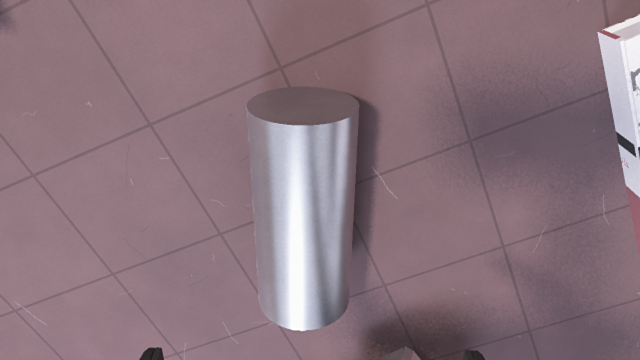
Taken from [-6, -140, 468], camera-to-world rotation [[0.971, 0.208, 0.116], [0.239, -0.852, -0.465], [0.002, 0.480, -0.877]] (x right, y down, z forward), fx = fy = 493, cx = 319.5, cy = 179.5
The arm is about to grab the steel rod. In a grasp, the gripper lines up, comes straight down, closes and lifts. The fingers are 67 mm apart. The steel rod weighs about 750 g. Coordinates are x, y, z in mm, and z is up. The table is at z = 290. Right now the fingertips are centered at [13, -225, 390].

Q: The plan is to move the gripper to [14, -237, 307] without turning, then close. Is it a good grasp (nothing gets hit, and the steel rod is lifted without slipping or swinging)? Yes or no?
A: Yes

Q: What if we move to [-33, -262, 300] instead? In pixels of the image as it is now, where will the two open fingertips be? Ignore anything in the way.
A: [101, 224] and [266, 226]

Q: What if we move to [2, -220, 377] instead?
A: [132, 290] and [411, 292]

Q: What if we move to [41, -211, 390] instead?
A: [298, 331] and [605, 334]

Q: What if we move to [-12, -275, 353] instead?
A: [103, 357] and [306, 358]
